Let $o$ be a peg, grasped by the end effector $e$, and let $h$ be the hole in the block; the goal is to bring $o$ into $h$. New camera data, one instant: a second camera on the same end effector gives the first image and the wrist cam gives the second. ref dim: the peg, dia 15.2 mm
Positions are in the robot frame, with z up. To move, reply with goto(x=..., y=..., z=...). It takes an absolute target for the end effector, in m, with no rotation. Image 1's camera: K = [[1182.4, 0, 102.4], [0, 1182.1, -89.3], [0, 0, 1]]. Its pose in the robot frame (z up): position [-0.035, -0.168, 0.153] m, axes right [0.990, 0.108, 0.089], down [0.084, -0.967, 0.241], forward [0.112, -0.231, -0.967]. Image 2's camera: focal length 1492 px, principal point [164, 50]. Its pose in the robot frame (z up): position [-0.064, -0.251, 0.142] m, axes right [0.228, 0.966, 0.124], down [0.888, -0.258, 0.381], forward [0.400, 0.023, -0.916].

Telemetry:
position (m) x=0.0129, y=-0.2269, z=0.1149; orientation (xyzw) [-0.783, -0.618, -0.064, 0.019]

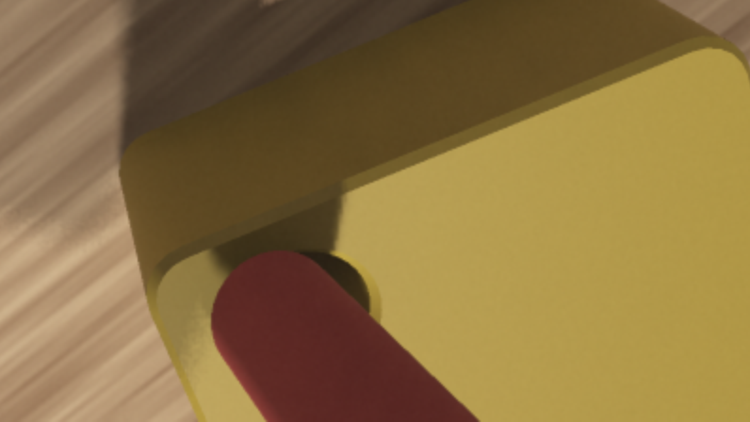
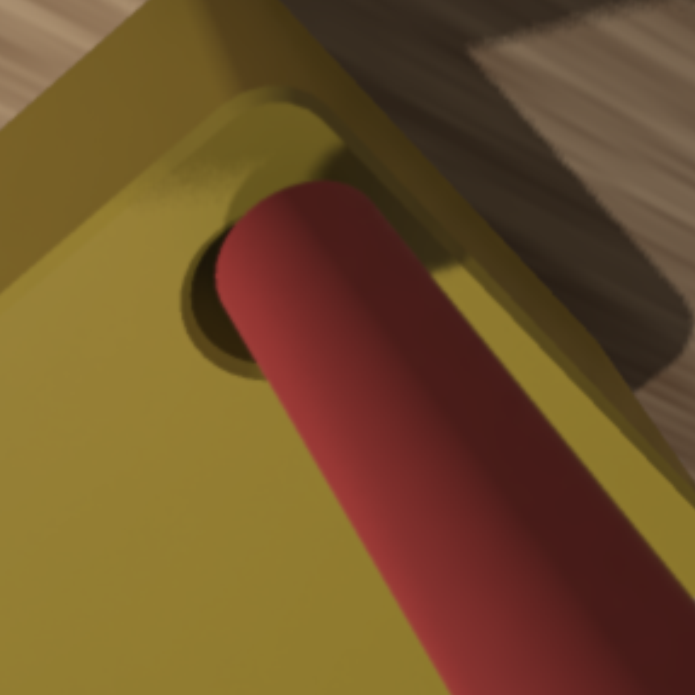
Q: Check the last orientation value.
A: [-0.783, -0.618, -0.064, 0.019]
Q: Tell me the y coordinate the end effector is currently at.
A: -0.2269 m
